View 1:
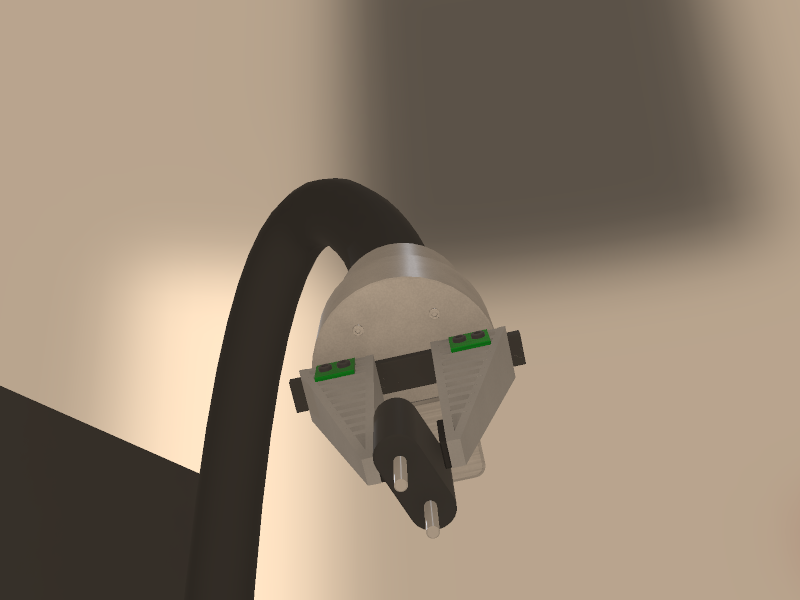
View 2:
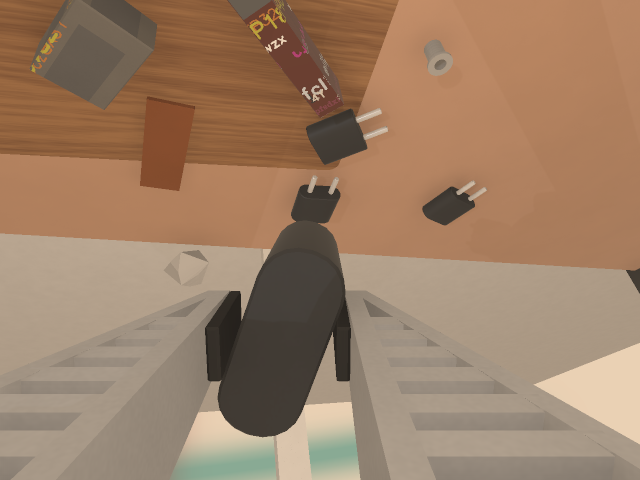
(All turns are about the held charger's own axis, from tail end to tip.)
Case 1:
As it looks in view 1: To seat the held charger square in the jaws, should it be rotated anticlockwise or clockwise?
Clockwise
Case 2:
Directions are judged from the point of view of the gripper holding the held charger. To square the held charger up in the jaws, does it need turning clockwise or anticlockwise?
Anticlockwise
